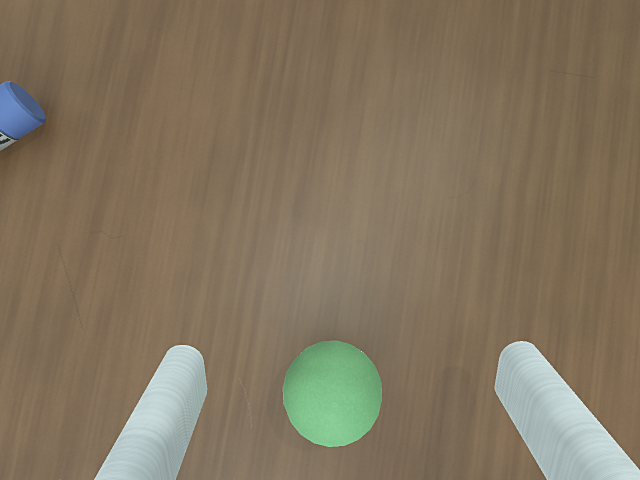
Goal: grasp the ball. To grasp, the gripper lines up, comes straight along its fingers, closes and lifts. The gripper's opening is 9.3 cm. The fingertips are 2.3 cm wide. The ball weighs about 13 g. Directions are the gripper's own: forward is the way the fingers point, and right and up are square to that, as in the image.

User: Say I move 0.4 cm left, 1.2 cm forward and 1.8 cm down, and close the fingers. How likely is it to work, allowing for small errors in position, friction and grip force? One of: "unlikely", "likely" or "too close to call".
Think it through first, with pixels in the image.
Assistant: Open fingertips: [207, 392] and [463, 389]
Their height above the table: 1.3 cm
Way in: clear.
The fingers overlap it by 2.1 cm from their tips.
Width at the pads: 3.4 cm
Once gripped, the pads press on it head-on.
Weight: about 13 g
Center of mass: [332, 391]
The pads can hold that.
Answer: likely

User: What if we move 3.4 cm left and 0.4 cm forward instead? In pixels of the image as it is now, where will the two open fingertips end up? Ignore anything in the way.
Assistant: [106, 365] and [387, 362]

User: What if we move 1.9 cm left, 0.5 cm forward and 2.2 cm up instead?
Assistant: [141, 305] and [438, 302]
